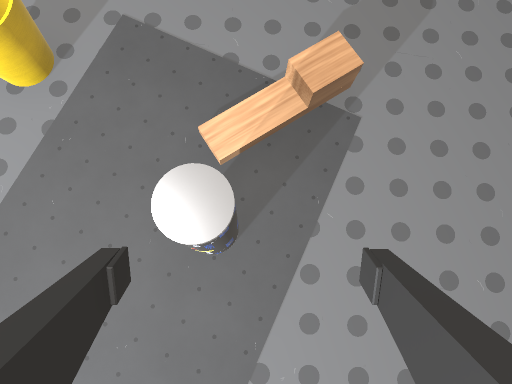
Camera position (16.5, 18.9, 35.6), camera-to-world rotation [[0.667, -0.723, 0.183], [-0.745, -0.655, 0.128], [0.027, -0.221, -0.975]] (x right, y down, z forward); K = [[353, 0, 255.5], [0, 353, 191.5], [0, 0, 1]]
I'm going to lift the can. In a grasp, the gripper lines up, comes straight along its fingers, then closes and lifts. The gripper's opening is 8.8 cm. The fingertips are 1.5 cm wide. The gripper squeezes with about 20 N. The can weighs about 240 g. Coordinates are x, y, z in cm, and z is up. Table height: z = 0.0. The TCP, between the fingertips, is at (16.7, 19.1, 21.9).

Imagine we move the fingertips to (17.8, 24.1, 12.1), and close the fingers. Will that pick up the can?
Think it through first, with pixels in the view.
Open fingertips: (136, 203) and (267, 204)
Their height above the table: 12.1 cm
Way in: clear.
The fingers overlap it by 1.9 cm from their tips.
Width at the pads: 5.2 cm
Once gripped, the pads press on it head-on.
Weight: about 240 g
Center of mass: (204, 218)
The pads can hold that.
Answer: Yes.
